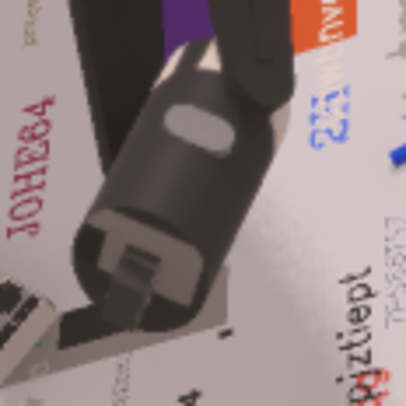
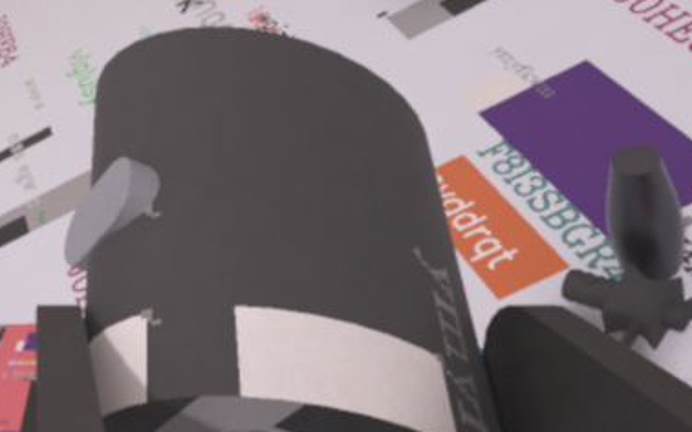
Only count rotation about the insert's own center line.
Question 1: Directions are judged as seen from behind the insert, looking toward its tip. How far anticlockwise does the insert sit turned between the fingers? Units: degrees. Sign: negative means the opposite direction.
-25

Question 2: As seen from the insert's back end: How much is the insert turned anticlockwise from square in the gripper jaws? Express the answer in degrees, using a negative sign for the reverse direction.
-25

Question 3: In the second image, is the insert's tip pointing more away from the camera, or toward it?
Away
